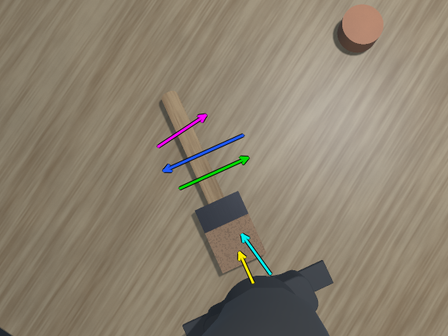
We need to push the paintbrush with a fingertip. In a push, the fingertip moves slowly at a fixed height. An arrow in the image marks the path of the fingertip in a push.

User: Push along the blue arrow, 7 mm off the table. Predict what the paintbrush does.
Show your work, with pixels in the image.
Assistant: The push goes from [242, 135] to [164, 170].
In the image, it goes mostly left.
The center of mass is at [214, 196].
The push's line passes above the center of mass.
Pushing left, above the center of mass, turns it counterclockwise.
Answer: It slides, and turns counterclockwise by about 30° (seen from above).
